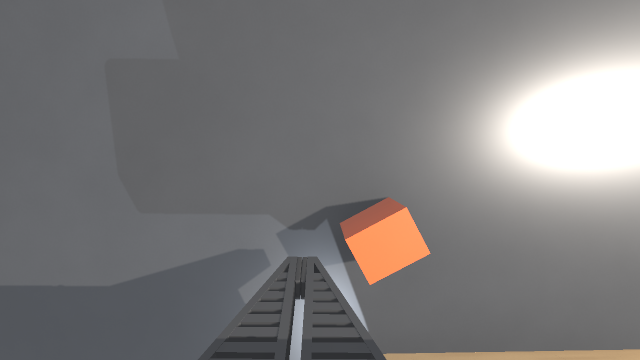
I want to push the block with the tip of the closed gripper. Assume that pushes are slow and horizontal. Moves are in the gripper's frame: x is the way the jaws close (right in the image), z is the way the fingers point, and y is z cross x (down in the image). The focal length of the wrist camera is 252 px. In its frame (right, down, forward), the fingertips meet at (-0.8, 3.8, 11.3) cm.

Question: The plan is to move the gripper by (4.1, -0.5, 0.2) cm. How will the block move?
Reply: It slides, and turns counterclockwise by about 35° (seen from above).

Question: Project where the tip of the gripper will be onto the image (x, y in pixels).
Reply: (393, 253)

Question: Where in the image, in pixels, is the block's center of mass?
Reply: (380, 236)

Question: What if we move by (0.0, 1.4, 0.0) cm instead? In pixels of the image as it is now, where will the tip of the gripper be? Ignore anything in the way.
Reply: (303, 288)

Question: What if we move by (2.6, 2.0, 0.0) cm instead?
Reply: (358, 298)

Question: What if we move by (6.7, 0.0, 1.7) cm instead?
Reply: (434, 242)

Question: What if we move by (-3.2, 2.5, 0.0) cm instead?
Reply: (236, 305)

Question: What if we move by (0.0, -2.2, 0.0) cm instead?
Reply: (301, 224)

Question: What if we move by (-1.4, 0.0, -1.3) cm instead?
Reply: (265, 288)
